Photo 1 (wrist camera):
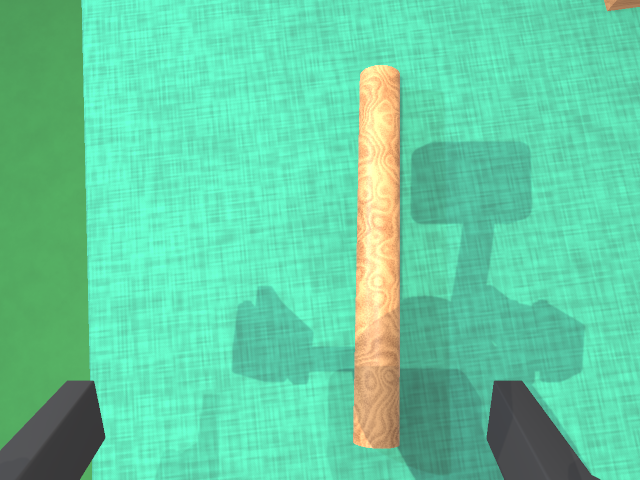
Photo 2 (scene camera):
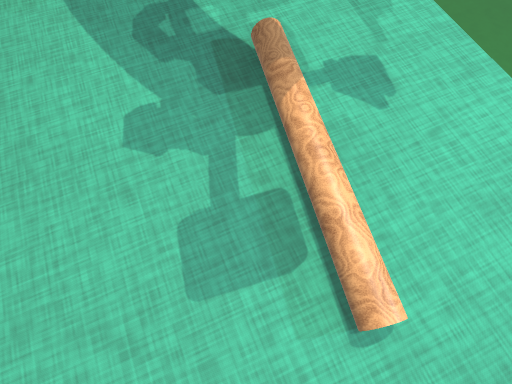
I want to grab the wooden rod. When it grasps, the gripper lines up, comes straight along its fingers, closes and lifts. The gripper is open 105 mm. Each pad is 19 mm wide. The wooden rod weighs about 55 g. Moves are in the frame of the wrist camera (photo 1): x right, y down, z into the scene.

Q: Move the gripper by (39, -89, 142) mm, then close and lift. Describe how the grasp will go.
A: It's held firmly, and lifts cleanly.
